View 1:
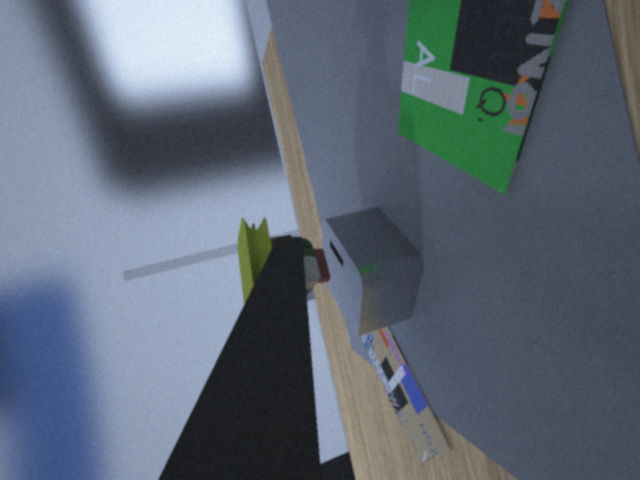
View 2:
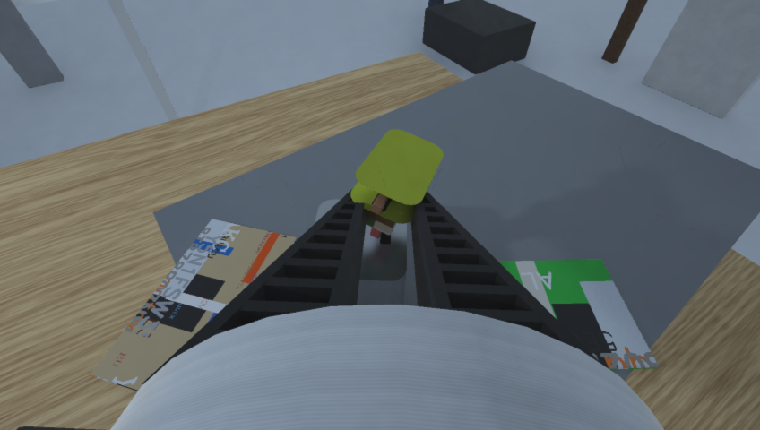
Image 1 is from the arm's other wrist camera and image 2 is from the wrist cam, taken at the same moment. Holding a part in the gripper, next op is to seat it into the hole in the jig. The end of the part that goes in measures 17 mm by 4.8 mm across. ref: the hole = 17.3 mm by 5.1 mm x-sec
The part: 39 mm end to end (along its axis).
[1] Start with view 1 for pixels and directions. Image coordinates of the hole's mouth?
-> (336, 253)
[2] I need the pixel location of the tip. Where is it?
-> (325, 265)
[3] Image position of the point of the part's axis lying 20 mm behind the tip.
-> (285, 267)
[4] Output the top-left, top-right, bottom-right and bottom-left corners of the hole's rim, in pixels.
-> (329, 238), (343, 260), (343, 268), (329, 246)
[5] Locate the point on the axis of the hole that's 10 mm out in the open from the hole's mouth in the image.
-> (317, 258)
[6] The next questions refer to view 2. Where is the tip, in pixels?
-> (380, 226)
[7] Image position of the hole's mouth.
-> (385, 230)
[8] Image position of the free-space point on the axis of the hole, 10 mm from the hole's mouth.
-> (386, 216)
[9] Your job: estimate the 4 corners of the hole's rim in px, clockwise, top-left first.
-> (381, 217), (391, 217), (390, 244), (379, 243)
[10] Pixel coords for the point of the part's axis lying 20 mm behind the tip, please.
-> (390, 196)
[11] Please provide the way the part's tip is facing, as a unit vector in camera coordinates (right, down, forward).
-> [-0.24, 0.68, 0.70]
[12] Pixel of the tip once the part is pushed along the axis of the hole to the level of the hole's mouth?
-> (380, 235)
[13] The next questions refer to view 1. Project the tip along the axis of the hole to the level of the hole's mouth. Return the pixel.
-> (338, 261)
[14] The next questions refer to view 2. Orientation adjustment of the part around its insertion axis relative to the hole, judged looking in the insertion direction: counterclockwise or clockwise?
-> counterclockwise
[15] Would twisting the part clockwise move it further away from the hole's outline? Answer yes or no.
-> Yes
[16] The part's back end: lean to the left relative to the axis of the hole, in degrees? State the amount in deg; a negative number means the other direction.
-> -14
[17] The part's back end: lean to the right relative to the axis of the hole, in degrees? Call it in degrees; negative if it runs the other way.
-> 14
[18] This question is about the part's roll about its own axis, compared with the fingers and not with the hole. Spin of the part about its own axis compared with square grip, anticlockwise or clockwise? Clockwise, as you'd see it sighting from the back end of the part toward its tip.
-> Clockwise
